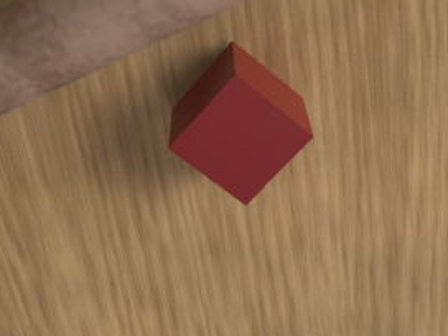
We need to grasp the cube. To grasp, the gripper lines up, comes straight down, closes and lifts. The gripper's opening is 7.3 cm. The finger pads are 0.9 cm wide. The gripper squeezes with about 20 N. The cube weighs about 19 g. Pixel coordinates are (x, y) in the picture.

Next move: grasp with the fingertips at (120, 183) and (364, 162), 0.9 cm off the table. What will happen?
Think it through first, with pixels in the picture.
Way in: clear.
The fingers overlap it by 1.8 cm from their tips.
They meet a corner or a slope.
That's too steep for friction to hold.
Answer: It slips out as the fingers close.
